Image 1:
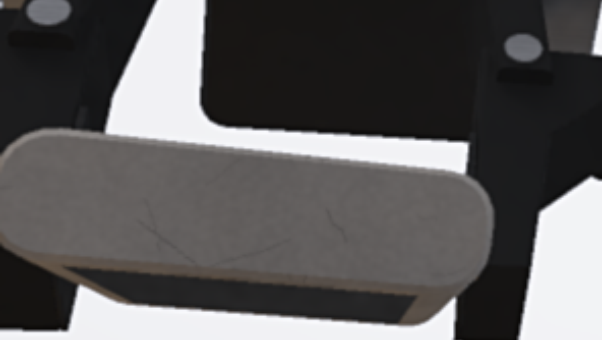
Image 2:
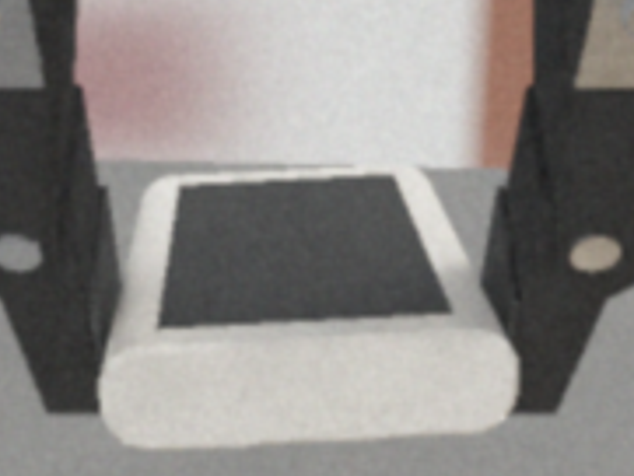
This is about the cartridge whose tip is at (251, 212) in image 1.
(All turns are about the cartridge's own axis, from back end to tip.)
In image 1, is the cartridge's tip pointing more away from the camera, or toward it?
Toward

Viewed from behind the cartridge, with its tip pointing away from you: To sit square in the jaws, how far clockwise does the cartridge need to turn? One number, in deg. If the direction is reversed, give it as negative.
+3
